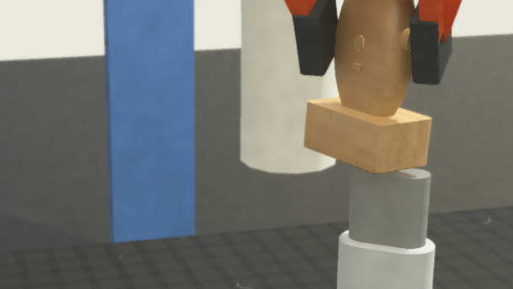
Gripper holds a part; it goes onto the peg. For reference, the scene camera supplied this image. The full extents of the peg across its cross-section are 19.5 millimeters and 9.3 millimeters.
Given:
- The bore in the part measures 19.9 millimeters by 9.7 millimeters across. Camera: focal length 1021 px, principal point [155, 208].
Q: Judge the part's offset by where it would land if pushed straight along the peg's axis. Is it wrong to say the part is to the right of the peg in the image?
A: Yes
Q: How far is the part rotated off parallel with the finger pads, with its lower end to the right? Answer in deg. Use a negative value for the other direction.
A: -3
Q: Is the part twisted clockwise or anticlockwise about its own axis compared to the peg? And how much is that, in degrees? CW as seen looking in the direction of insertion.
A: 32 degrees clockwise
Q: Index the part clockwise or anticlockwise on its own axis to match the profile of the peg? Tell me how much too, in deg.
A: 32 degrees anticlockwise
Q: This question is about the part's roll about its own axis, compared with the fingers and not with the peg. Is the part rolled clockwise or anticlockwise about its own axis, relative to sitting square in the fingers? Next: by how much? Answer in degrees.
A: 32 degrees clockwise
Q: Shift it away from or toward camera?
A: Toward
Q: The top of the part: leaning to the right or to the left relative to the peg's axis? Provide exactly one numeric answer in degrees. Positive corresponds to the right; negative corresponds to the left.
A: 3
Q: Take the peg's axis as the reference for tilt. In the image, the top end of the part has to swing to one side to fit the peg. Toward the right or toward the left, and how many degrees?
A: Toward the left, 3°
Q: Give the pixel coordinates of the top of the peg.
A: [390, 171]
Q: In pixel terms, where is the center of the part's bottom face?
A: [363, 155]
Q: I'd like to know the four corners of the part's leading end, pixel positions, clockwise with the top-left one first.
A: [301, 146], [351, 138], [428, 165], [375, 175]
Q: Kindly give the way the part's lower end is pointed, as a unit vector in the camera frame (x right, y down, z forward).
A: [-0.03, 0.94, 0.33]
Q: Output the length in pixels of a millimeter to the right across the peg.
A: 4.1
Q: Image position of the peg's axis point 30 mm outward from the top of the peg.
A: [398, 50]
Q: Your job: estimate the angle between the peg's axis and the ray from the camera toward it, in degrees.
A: 74
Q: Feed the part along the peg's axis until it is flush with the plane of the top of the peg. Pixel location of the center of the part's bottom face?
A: [362, 167]
